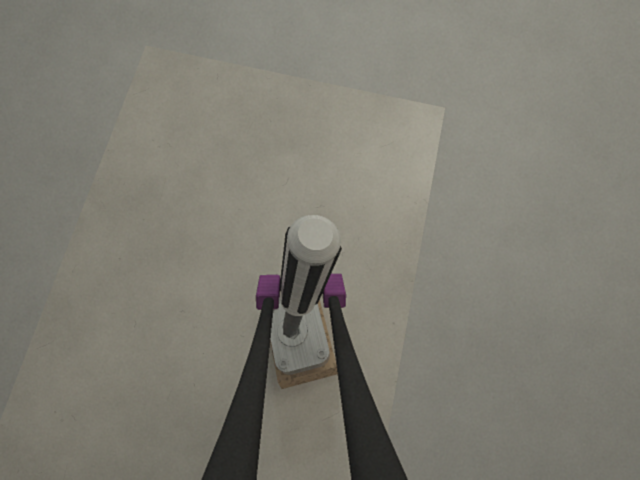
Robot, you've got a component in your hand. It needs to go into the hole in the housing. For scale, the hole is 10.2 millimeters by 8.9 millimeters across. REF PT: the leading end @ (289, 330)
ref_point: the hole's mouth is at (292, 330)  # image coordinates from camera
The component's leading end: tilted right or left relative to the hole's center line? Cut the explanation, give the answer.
left
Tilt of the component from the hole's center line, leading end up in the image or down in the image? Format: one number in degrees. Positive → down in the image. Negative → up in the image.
-1
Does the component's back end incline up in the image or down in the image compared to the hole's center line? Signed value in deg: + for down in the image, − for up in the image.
1
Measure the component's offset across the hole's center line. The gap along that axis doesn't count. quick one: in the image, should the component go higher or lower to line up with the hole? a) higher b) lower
a
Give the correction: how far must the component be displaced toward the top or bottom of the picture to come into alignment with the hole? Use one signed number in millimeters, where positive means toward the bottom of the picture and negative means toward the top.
-5.5 mm
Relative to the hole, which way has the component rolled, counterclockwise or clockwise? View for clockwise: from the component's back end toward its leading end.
clockwise
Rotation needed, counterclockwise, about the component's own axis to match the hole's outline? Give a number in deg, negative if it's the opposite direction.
12
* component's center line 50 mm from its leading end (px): (295, 308)
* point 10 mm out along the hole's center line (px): (290, 327)
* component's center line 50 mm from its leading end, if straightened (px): (277, 307)
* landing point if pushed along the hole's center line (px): (294, 338)
